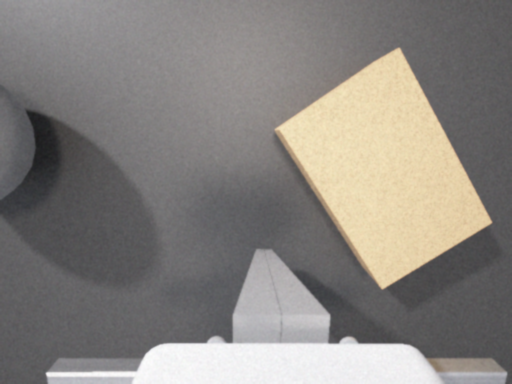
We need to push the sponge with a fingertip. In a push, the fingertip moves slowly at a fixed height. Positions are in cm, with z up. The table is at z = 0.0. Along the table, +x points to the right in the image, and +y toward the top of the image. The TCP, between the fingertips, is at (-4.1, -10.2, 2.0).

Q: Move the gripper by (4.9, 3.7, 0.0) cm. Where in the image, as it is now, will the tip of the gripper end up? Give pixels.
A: (353, 193)

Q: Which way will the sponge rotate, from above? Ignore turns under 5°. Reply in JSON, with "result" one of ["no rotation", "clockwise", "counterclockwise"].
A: {"result": "no rotation"}

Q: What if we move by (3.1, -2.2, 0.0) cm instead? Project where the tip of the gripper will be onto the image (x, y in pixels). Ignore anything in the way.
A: (317, 292)

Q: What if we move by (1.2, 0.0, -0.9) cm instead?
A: (282, 251)

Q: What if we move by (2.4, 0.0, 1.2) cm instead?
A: (309, 265)

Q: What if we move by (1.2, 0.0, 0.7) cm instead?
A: (285, 262)

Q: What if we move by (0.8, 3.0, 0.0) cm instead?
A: (277, 206)

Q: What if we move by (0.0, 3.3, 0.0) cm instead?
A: (263, 200)
